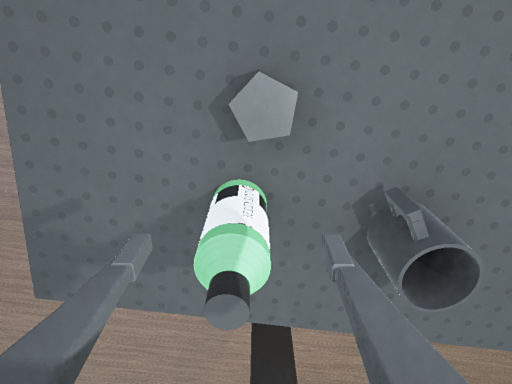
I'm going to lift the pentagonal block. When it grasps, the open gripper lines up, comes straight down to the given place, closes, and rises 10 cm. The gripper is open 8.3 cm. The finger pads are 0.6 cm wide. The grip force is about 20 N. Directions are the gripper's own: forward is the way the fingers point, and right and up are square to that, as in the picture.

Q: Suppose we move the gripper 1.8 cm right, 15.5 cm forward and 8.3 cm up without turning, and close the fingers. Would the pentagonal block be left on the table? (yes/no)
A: yes

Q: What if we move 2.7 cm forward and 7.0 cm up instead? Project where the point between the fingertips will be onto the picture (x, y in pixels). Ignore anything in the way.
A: [236, 87]

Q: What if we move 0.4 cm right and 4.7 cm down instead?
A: [246, 315]
